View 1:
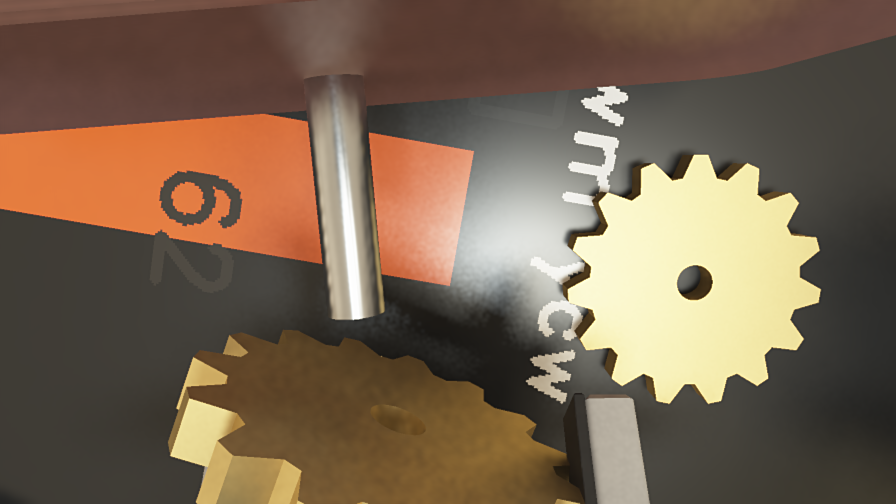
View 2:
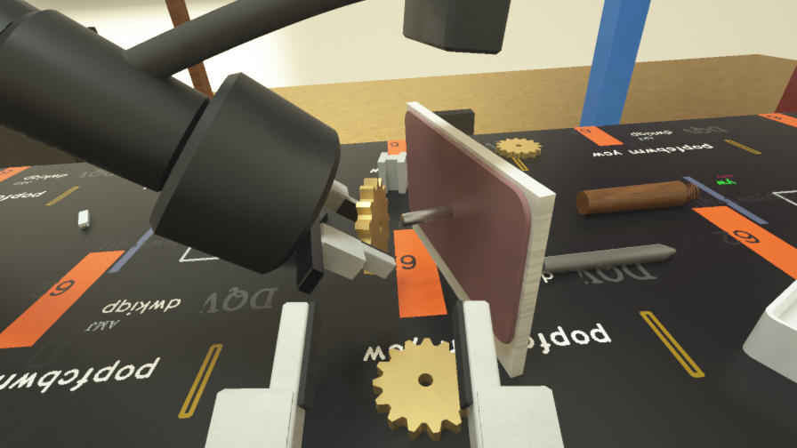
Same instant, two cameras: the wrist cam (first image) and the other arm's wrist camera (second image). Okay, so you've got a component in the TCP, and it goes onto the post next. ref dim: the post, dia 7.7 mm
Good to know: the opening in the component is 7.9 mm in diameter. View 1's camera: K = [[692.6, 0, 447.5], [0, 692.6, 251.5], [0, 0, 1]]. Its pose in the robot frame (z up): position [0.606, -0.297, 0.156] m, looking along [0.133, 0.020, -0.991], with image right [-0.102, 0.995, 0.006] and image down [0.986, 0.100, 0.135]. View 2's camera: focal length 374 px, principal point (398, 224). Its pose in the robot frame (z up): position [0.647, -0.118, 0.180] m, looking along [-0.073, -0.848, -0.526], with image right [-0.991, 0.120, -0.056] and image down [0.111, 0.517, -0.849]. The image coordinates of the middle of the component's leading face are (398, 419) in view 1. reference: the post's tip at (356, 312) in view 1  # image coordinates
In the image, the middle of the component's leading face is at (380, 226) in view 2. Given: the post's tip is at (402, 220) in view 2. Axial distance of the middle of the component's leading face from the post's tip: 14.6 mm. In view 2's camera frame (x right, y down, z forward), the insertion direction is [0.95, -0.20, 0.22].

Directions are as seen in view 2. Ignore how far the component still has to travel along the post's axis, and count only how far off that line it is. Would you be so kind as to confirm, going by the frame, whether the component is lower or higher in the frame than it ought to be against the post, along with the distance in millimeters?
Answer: Lower, 0.8 mm

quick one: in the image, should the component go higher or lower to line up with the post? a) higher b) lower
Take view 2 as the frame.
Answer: a

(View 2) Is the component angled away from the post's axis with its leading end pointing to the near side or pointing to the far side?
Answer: Near side

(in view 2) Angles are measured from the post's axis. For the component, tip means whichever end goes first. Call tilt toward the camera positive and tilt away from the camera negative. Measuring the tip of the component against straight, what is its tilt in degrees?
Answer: +22°

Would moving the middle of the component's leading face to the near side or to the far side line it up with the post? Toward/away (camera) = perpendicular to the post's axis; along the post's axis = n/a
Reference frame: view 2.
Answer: Far side

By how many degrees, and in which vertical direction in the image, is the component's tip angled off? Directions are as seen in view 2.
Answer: 12° down

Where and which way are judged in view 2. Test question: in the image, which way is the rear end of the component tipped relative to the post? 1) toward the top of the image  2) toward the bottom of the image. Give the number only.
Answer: 1
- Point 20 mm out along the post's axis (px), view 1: (370, 454)
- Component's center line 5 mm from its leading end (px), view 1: (385, 452)
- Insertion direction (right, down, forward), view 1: [-0.08, -0.99, -0.13]
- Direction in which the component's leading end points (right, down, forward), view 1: [0.35, -0.92, -0.15]
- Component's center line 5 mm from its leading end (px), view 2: (372, 226)
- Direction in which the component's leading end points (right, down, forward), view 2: [0.99, 0.00, -0.16]
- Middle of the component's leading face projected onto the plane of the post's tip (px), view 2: (404, 221)
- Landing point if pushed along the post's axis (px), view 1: (388, 313)
